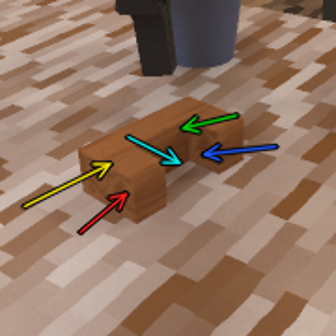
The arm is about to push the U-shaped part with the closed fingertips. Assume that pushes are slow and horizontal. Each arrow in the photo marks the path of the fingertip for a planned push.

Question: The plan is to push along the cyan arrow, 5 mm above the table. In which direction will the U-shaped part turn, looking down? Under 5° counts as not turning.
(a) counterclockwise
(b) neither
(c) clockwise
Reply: c
